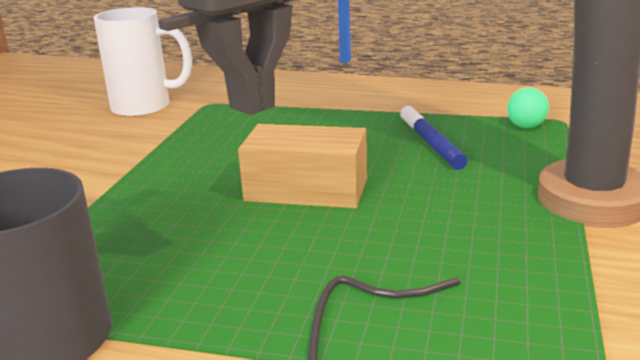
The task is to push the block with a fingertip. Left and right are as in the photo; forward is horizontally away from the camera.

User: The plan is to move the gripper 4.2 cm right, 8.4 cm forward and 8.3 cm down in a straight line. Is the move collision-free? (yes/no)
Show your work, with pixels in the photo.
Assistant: Path of the gripper's tip: (252, 107) to (319, 164)
Height above the table: 12.6 cm to 4.2 cm
After 11.5 cm, a finger hits the block at (311, 153).
Answer: no
